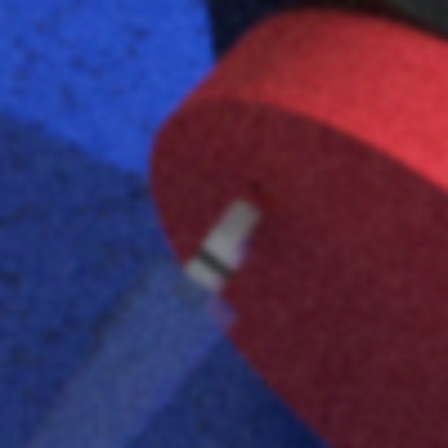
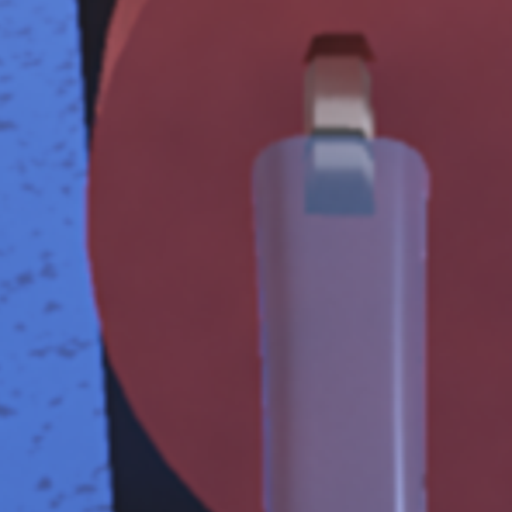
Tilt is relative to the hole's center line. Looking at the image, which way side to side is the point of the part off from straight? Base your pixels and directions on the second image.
Right
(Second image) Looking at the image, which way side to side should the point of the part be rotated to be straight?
Left
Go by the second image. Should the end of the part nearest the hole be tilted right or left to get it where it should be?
left
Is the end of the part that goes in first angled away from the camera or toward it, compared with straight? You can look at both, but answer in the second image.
toward
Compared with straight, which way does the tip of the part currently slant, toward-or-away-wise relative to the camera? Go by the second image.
Toward the camera
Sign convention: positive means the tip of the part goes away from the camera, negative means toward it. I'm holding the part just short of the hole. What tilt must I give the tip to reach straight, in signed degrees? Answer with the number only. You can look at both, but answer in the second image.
17
